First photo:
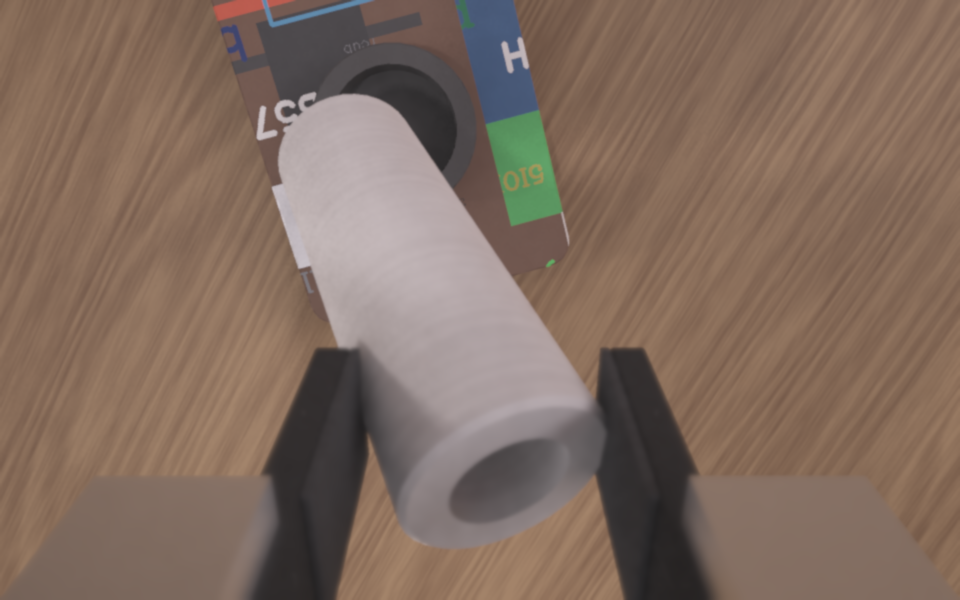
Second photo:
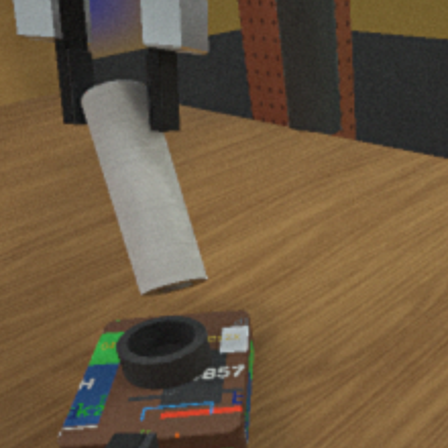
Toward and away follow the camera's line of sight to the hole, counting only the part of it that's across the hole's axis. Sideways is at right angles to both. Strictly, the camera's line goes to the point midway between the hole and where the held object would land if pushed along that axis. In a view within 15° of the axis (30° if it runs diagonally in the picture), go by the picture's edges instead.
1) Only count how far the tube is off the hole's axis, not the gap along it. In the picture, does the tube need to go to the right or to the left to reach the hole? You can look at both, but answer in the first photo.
It needs to go to the right.
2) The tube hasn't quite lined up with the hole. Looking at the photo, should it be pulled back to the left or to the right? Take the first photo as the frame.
It should be pulled back to the right.
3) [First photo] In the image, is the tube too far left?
Yes
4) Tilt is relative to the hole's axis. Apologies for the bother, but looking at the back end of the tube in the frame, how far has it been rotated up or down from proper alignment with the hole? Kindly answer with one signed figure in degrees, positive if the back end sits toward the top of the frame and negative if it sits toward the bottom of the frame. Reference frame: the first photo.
-28°
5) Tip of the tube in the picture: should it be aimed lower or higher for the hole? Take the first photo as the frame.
lower
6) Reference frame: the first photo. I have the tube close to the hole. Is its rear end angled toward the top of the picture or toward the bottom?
Bottom
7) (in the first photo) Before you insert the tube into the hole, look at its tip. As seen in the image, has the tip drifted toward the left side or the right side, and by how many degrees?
The left side, 19 degrees
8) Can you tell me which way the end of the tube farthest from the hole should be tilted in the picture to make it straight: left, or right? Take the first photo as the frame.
Left
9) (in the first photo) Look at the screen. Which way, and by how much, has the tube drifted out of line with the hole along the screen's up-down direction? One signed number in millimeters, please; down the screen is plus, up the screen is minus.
+6.8 mm
